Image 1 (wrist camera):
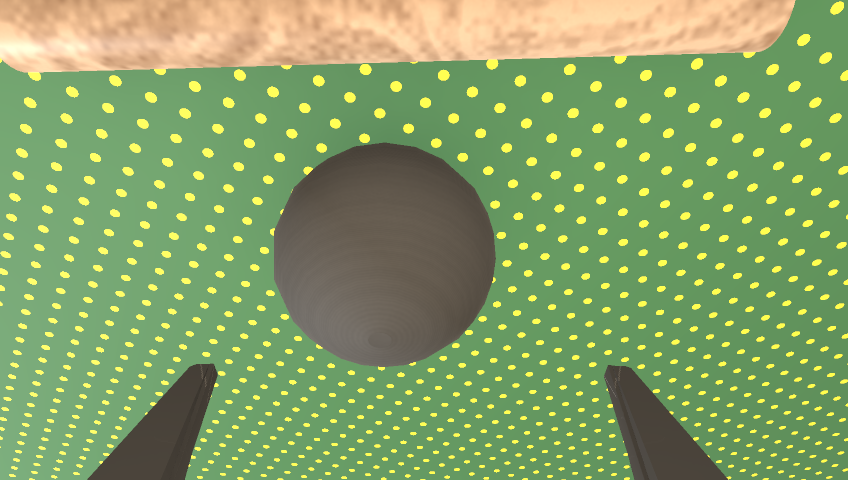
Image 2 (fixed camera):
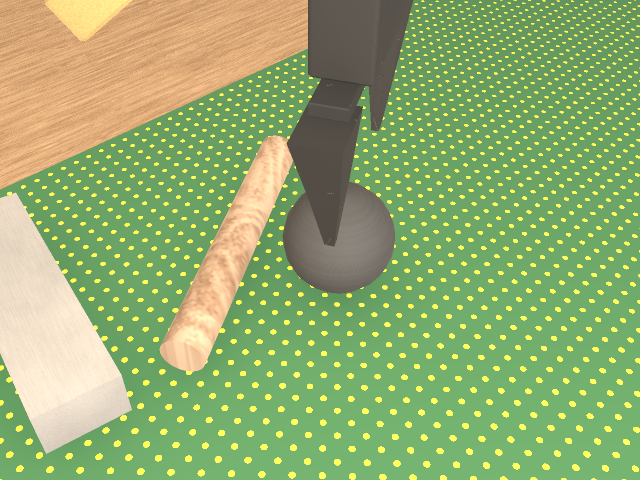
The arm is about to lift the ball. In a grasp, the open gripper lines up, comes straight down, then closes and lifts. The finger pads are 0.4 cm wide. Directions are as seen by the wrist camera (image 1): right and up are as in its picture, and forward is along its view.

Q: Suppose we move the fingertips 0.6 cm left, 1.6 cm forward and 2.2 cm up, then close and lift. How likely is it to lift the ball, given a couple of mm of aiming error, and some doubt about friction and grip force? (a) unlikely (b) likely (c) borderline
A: b
